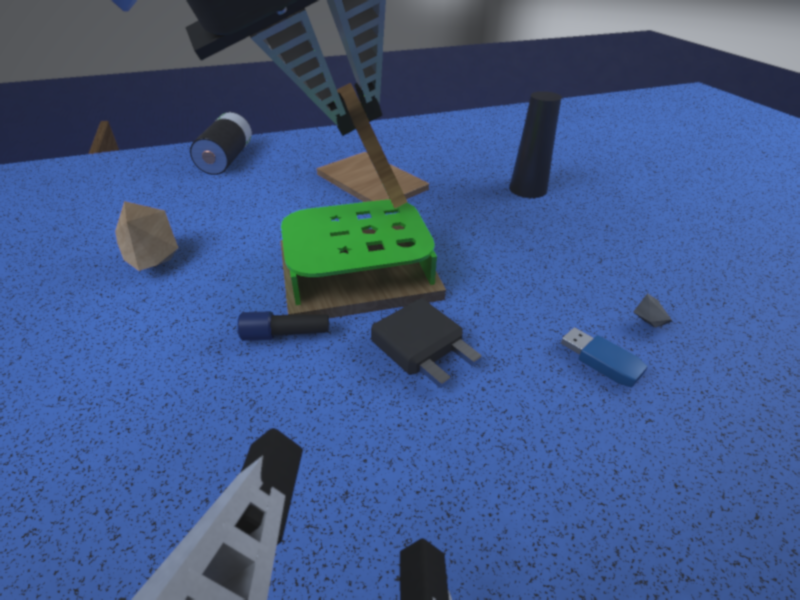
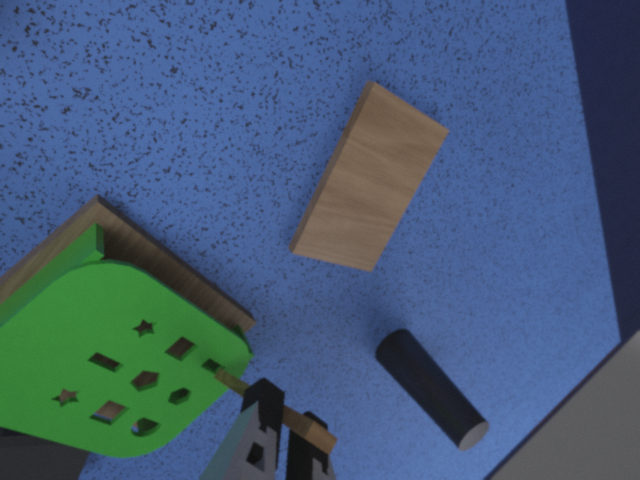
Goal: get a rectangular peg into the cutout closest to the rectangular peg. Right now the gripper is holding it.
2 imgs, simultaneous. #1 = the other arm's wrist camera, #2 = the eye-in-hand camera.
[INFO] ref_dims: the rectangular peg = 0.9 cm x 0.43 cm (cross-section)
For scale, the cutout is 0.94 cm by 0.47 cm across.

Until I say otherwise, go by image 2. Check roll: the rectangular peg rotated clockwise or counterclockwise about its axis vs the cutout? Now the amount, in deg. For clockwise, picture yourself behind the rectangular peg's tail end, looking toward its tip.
0.0°

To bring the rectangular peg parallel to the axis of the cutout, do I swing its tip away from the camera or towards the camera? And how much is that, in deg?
31.5° towards

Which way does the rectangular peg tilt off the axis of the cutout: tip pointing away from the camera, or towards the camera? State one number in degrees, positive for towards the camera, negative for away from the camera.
-31.5

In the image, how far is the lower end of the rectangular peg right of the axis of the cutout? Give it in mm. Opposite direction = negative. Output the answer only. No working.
3.0

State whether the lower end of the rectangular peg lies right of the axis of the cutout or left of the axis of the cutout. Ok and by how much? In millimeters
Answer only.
3.0 mm right

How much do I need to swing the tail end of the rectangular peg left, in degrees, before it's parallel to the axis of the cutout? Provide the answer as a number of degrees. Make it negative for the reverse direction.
12.2

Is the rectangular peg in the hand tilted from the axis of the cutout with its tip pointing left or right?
left

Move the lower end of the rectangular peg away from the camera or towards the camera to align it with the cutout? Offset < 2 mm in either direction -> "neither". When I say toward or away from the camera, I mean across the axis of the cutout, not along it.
towards
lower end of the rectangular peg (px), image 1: (400, 205)
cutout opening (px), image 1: (391, 211)
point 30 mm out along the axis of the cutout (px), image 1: (391, 167)
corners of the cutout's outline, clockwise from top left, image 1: (383, 210), (397, 208), (399, 212), (385, 214)
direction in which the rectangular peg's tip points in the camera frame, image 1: [0.44, 0.85, 0.27]
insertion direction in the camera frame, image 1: [0.00, 0.77, 0.64]
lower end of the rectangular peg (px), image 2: (224, 378)
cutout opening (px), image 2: (212, 366)
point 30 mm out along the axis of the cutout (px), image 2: (232, 426)
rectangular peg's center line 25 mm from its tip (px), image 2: (246, 391)
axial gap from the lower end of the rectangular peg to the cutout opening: 3.9 mm
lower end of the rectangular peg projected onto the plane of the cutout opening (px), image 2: (222, 372)
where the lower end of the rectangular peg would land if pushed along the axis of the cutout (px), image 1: (400, 210)

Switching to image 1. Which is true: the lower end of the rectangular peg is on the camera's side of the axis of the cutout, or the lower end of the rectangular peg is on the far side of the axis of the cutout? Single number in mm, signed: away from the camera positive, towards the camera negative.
1.6

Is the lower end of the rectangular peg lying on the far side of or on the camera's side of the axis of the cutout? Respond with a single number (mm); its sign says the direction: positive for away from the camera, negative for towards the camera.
1.6
